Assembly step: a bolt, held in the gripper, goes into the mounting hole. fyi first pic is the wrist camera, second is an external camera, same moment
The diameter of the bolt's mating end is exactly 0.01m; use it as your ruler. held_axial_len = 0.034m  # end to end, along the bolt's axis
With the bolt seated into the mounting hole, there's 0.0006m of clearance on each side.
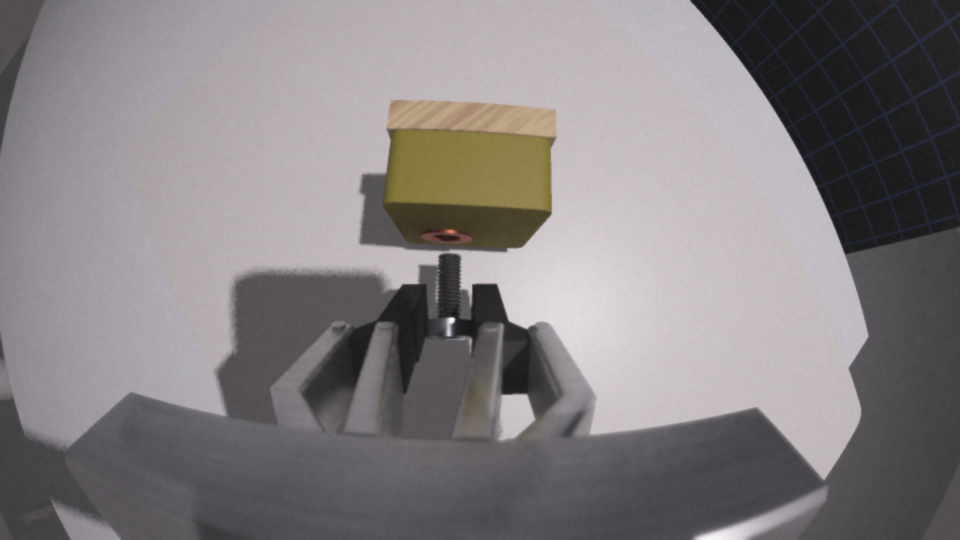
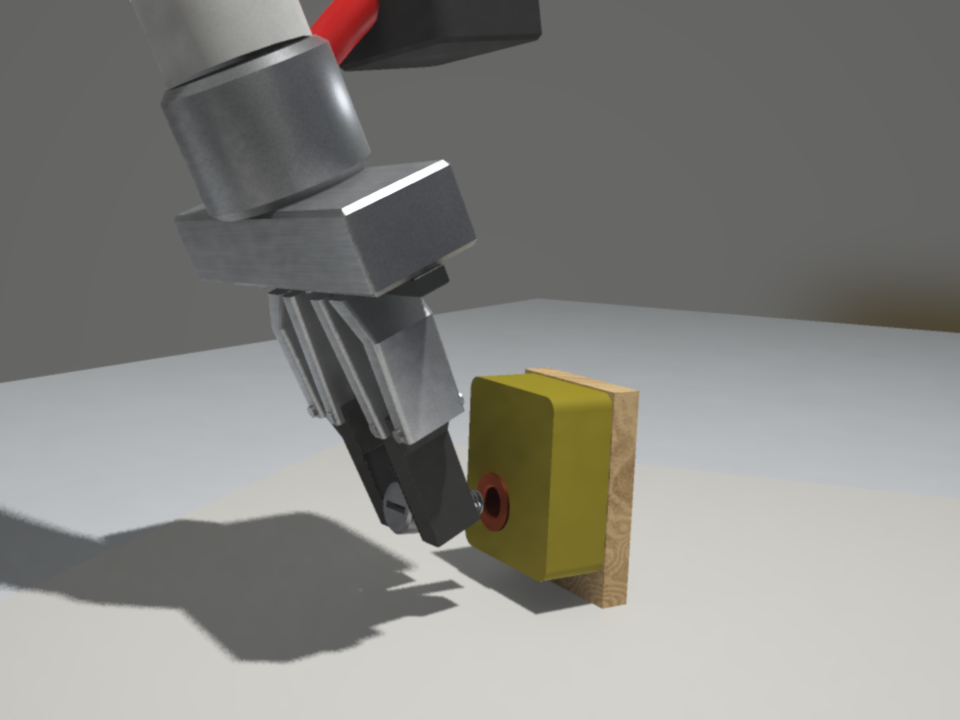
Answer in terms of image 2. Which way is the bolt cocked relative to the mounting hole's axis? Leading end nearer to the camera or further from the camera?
further

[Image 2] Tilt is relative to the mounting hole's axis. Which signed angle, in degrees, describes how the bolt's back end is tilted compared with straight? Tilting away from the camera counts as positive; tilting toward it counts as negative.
-3°

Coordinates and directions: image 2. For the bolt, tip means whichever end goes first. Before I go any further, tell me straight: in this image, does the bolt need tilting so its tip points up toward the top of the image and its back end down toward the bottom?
Yes

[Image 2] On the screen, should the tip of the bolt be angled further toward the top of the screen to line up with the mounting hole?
Yes

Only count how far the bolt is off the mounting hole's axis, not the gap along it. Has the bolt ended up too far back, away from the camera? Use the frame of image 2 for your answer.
No
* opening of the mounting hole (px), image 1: (446, 238)
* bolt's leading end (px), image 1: (449, 255)
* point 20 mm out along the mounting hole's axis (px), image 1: (444, 286)
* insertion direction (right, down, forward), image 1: [0.04, -0.99, 0.14]
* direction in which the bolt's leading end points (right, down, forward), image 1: [0.00, -0.98, 0.22]
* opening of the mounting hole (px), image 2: (491, 502)
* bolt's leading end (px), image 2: (476, 503)
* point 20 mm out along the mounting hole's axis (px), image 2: (444, 508)
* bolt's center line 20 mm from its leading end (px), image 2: (429, 505)
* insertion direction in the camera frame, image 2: [0.85, -0.04, 0.52]
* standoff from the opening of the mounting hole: 7.4 mm
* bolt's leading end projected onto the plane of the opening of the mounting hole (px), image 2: (493, 501)
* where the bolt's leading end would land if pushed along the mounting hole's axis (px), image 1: (450, 238)
